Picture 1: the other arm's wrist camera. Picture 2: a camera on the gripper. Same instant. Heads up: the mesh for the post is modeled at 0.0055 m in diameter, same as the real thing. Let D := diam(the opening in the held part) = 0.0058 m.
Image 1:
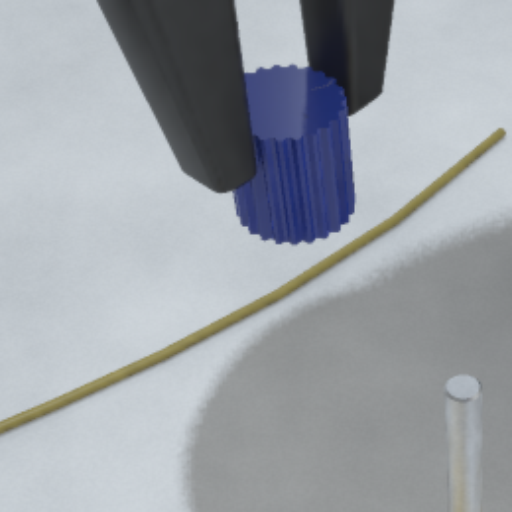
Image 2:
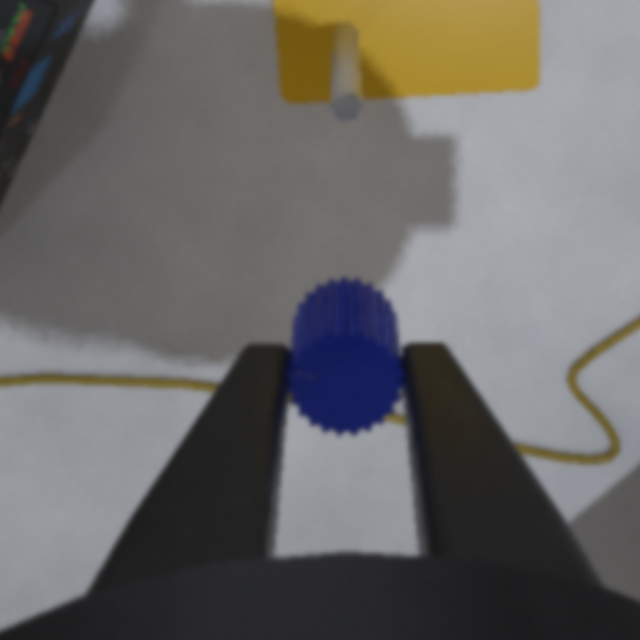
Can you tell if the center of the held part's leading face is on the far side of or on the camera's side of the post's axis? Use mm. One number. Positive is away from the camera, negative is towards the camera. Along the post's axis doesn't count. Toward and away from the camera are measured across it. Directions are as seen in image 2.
32.4

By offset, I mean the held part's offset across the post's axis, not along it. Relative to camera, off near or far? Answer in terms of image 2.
Far
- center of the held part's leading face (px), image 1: [296, 205]
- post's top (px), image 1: [463, 386]
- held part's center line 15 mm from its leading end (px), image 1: [284, 119]
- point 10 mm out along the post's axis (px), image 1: [462, 337]
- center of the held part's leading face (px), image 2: [345, 325]
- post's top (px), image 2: [346, 108]
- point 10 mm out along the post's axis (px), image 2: [346, 125]
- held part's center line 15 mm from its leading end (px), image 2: [345, 373]
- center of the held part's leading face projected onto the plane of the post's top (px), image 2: [345, 284]
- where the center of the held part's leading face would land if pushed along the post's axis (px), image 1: [306, 283]
